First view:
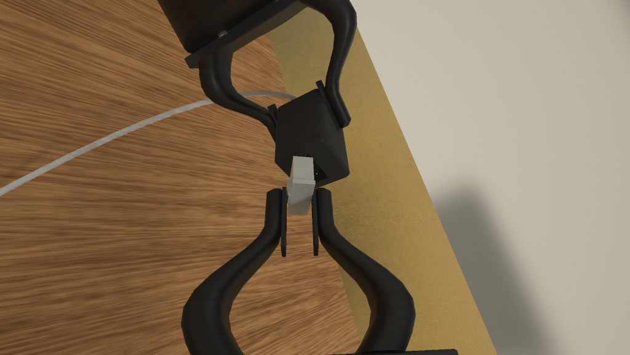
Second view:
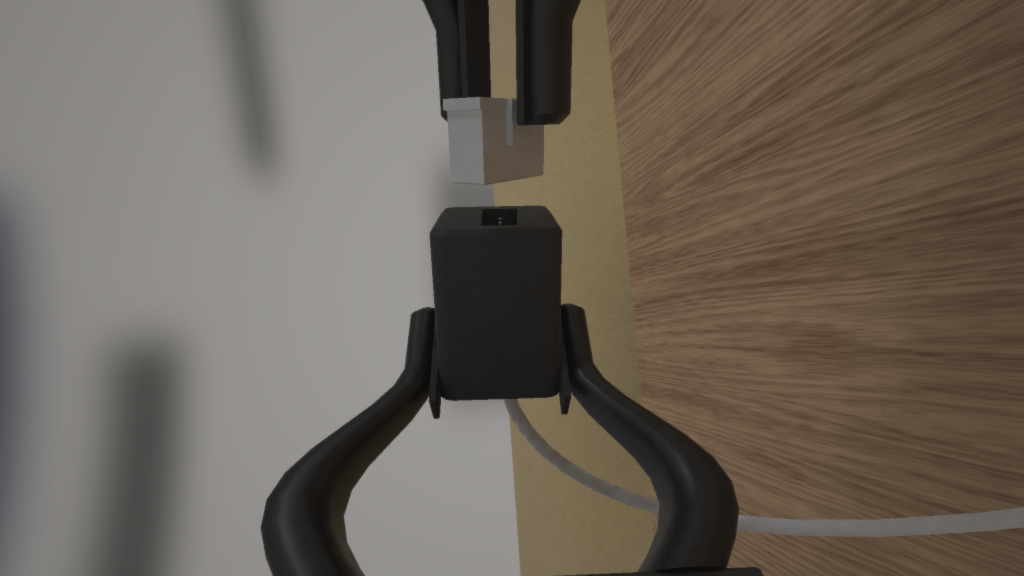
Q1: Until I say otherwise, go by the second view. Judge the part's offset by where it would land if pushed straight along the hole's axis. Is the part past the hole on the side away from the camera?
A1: No
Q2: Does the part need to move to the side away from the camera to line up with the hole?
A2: Yes
